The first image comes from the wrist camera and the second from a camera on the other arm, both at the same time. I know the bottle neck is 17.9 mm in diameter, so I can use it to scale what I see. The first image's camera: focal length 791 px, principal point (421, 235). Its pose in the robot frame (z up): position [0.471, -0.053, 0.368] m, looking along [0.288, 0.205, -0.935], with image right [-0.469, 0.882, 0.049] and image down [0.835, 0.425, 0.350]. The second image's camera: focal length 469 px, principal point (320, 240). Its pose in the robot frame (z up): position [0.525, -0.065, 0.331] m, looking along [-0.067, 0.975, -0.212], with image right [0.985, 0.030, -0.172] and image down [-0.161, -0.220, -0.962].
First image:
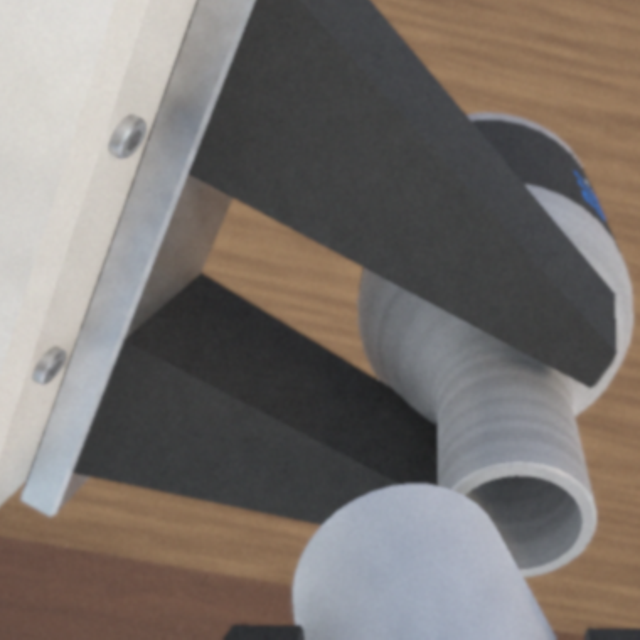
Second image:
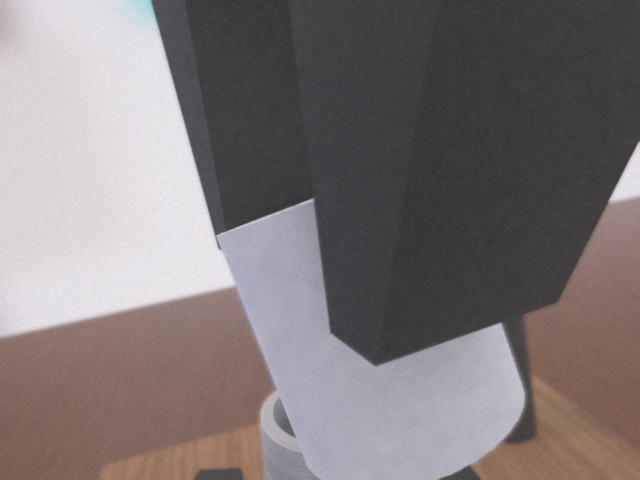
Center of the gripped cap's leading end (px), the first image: (401, 579)
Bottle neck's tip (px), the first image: (516, 524)
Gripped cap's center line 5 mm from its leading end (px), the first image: (411, 611)
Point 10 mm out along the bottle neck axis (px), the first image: (525, 601)
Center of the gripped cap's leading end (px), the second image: (408, 414)
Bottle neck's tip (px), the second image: (330, 406)
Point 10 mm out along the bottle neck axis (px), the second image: (327, 334)
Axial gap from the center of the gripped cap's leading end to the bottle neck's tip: 5 mm
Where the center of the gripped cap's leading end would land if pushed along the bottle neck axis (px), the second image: (408, 459)
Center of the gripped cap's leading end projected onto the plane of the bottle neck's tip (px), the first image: (403, 540)
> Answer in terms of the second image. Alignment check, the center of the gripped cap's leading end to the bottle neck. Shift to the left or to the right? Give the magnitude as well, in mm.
9 mm left
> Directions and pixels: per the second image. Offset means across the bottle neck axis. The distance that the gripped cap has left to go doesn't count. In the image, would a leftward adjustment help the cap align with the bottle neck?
Yes
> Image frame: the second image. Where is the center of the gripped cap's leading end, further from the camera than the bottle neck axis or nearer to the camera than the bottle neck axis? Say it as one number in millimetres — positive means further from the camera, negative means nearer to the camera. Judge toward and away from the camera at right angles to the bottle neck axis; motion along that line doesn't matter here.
-10
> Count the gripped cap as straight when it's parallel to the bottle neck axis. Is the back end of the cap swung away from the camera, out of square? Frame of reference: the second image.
Yes
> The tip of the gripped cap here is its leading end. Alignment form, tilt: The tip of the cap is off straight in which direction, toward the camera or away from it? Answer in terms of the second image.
The tip is off straight by 6° toward the camera.
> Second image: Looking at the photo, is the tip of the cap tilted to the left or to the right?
To the right.
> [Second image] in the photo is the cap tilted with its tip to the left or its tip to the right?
right
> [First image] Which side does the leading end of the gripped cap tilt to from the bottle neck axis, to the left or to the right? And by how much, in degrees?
15° left
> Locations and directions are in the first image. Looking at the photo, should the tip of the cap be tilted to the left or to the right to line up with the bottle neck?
To the right.
